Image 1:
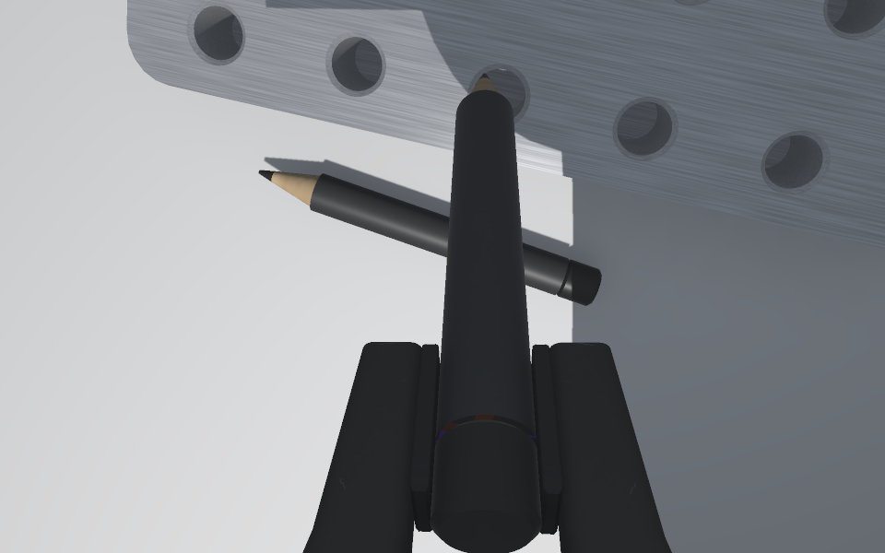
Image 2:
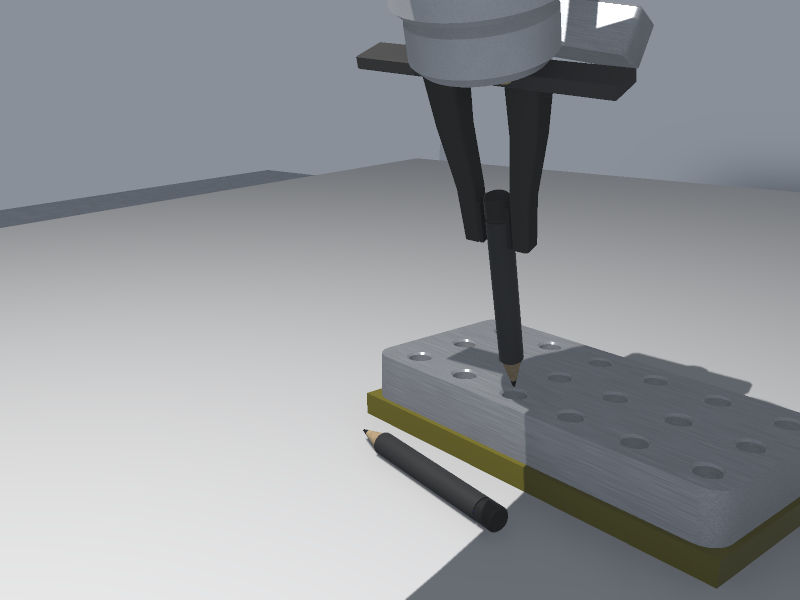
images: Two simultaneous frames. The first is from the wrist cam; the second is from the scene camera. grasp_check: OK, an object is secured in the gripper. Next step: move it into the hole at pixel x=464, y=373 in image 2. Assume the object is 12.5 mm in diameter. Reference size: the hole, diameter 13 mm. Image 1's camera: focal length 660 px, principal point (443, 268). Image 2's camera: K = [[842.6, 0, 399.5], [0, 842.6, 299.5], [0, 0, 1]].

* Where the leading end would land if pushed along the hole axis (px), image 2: (513, 389)
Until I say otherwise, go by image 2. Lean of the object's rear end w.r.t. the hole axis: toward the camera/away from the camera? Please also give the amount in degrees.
Toward, 20°
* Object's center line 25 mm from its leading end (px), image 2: (510, 349)
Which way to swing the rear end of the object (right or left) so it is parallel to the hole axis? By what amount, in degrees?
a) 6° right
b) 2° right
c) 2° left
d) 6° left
a
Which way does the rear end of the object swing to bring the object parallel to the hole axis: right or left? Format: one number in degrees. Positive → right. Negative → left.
6
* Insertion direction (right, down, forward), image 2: [-0.01, 0.96, 0.28]
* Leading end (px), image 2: (513, 386)
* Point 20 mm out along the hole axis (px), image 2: (465, 339)
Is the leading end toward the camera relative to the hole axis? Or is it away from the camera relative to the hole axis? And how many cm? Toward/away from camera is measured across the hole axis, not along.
Toward, 1.85 cm
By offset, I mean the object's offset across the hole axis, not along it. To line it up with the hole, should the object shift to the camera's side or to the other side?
the other side
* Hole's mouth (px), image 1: (355, 64)
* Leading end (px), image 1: (484, 75)
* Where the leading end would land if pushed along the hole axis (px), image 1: (485, 75)
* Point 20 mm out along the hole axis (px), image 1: (331, 71)
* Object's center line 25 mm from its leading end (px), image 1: (484, 128)
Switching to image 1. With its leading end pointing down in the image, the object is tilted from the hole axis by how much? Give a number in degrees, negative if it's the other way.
-21
